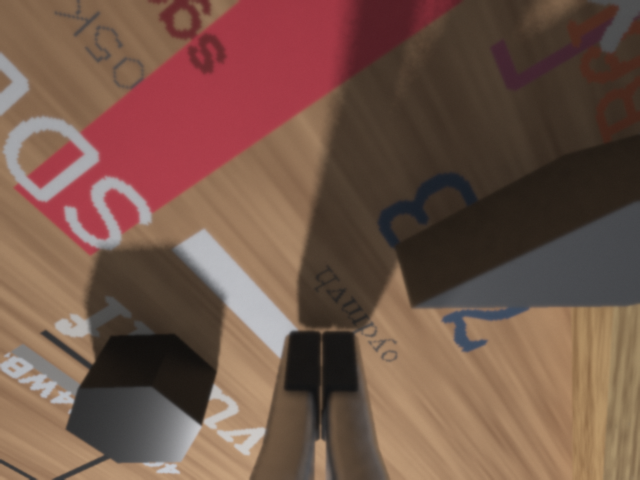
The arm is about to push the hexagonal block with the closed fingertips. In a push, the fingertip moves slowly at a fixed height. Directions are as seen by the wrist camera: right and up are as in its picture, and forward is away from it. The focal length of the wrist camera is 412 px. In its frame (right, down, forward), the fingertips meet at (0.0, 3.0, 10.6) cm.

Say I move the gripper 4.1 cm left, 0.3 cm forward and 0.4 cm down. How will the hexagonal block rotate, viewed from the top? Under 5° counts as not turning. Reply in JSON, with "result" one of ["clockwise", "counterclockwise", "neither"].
{"result": "counterclockwise"}
